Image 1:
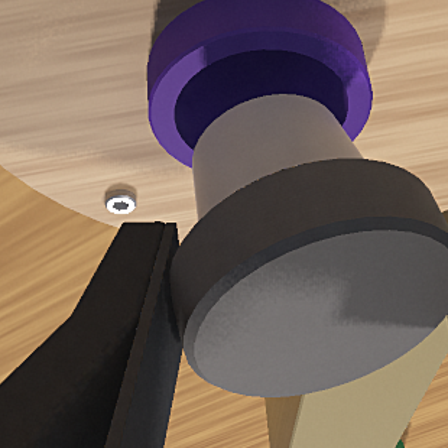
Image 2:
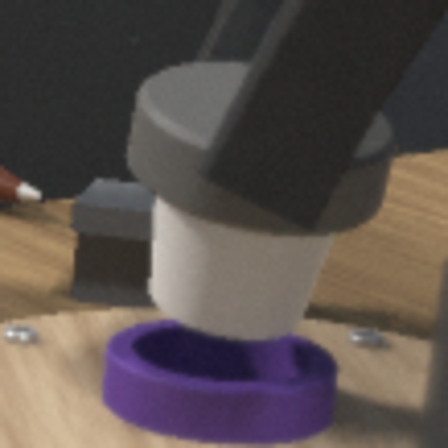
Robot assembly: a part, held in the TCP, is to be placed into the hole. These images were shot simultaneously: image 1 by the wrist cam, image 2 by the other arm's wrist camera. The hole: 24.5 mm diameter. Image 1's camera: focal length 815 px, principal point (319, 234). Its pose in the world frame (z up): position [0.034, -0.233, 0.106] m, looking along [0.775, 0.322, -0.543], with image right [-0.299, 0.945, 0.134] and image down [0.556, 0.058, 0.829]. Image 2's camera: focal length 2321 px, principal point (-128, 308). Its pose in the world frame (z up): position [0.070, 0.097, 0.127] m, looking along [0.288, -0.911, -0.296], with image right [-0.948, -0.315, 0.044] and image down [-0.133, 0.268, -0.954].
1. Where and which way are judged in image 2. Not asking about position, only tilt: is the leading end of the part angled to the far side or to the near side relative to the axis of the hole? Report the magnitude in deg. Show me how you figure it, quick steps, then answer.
If it were straight, the part would be seen about 74° from end-on
It's seen about 65° from end-on
Its rear end leans 74 - 65 = 9° to the near side, so its leading end points to the far side
Answer: far side, 9°
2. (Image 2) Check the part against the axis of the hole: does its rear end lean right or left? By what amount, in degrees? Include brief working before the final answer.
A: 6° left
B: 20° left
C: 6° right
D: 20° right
Leading end at (226, 302)
10 mm back along its center line: (240, 235)
If it were straight, that would be at (232, 230)
The difference has a component of 8.4 px right
At about 7.55 px/mm, that's 8.4 / 7.55 = 1.1 mm
Its rear end leans asin(1.1 / 10) = 6° that way, so its leading end points left
Answer: C
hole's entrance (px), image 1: (262, 114)
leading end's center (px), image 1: (267, 153)
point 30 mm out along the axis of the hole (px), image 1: (286, 300)
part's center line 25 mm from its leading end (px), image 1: (323, 300)
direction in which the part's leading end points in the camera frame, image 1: [-0.30, -0.75, 0.59]
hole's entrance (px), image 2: (221, 352)
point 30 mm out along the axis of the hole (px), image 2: (241, 136)
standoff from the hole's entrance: 7.1 mm
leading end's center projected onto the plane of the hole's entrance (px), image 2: (221, 352)
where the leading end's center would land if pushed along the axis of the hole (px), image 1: (262, 114)
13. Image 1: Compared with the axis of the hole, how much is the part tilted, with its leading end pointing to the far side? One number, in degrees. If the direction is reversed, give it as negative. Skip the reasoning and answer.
+5
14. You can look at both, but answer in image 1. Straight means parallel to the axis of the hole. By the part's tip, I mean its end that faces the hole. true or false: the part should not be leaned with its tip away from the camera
true
